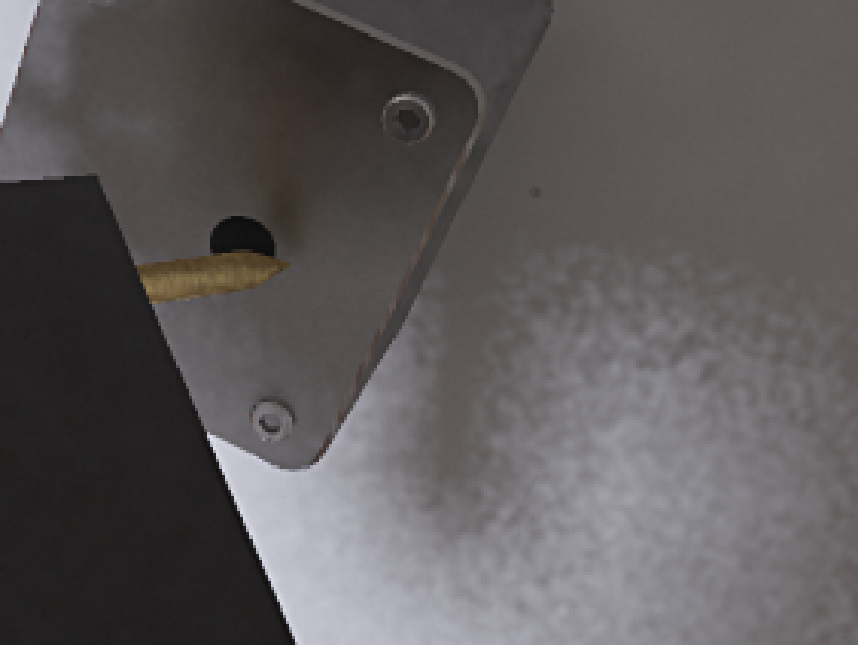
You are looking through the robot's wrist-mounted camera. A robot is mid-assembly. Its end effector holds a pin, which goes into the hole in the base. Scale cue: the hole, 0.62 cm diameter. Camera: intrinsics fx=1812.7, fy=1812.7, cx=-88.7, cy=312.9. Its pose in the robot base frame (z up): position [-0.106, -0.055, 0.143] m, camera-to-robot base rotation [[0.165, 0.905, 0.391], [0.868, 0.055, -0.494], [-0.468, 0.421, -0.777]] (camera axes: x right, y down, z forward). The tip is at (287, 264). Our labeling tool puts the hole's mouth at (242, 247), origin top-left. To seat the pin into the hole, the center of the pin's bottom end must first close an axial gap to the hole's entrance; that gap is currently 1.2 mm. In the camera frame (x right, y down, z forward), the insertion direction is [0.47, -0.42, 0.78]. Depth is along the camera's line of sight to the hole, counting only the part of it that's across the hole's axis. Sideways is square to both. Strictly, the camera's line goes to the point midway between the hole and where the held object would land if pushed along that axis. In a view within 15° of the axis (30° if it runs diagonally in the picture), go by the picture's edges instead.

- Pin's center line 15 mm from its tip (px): (161, 282)
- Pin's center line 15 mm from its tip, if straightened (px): (231, 337)
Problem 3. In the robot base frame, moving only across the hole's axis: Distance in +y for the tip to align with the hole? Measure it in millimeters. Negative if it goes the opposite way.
-4
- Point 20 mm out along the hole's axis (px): (161, 345)
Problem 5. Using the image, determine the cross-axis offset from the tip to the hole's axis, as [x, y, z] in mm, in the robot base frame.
[-0.9, -4.5, 0.0]
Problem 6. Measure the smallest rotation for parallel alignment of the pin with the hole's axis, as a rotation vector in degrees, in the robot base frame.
[-25, 15, 0]
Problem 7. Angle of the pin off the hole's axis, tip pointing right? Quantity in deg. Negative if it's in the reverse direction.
29
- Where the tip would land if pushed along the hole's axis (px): (291, 258)
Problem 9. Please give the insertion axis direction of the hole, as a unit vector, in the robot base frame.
[0.00, 0.00, -1.00]
